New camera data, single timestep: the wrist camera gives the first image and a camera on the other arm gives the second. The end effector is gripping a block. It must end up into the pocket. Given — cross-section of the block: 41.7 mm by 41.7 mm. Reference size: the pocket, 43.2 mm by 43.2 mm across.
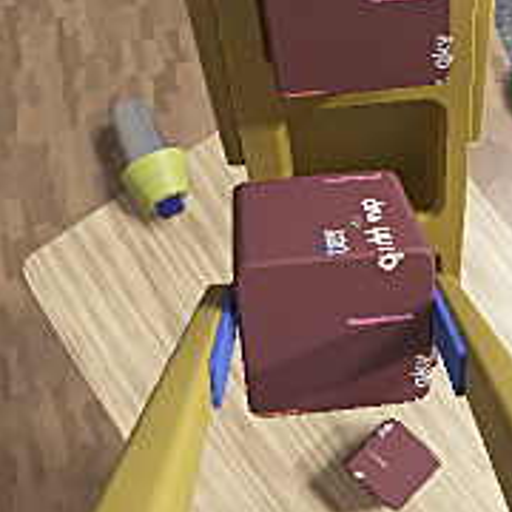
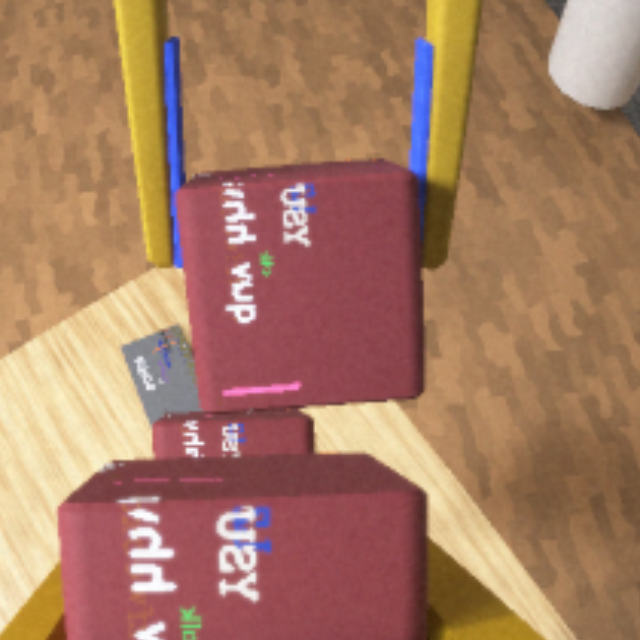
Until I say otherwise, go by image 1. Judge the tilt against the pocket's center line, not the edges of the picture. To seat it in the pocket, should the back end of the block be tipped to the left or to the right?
left
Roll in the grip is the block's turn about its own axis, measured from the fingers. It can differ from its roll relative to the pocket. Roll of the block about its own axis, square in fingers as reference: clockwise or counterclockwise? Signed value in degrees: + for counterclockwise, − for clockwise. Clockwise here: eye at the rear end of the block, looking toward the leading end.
1
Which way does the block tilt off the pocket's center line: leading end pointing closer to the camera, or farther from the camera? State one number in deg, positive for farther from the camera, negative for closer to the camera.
17
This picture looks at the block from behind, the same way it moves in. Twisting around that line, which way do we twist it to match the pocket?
Counterclockwise.
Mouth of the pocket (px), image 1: (365, 171)
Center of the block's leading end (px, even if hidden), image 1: (318, 247)
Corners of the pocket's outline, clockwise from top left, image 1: (281, 119), (440, 102), (437, 216), (298, 231)
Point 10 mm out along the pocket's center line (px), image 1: (369, 194)
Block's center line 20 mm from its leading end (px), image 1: (327, 289)
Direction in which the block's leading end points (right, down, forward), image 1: [-0.10, -0.43, 0.90]
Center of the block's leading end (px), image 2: (308, 372)
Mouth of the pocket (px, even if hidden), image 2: (237, 514)
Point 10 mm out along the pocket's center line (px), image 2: (236, 466)
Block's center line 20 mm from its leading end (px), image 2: (301, 275)
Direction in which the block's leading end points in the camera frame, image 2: [0.10, 0.91, 0.40]
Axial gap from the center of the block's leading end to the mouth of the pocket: 2.87 cm
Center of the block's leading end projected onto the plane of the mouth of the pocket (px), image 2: (312, 512)
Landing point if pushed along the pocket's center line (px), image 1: (311, 174)
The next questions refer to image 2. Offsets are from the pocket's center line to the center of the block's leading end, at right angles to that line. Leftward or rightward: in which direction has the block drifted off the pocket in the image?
Rightward
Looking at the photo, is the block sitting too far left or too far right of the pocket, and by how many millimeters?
Too far right, 15.4 mm
